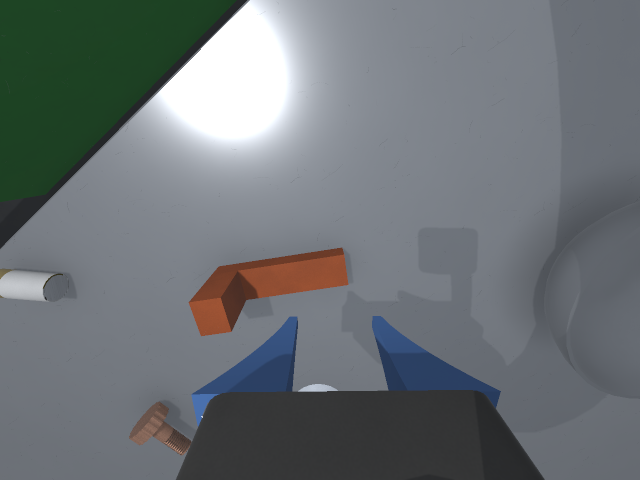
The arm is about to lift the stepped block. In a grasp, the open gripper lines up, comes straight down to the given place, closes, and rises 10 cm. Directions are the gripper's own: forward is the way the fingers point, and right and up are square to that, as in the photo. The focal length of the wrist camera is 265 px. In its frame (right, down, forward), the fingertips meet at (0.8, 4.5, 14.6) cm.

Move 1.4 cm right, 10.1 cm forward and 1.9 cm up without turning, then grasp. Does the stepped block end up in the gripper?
No

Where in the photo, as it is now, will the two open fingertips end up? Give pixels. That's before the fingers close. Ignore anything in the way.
(321, 232) and (367, 232)

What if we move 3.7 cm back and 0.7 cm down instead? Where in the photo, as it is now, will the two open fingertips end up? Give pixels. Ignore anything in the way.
(292, 387) and (388, 386)

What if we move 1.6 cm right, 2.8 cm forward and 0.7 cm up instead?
(326, 284) and (389, 284)
